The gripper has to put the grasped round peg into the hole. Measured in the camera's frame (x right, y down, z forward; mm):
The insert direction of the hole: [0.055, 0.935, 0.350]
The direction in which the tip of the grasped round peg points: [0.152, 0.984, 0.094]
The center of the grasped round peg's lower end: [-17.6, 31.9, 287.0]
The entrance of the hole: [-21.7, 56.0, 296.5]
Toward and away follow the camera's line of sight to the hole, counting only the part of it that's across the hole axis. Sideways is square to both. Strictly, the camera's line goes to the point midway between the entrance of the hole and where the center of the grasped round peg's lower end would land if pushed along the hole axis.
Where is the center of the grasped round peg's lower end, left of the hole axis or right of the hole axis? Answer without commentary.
right
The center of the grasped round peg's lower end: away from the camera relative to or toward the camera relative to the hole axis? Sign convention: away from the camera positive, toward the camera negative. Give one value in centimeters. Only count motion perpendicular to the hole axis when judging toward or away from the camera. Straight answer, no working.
-0.10
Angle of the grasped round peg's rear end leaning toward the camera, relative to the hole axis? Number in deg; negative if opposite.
-15
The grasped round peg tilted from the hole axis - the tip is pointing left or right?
right
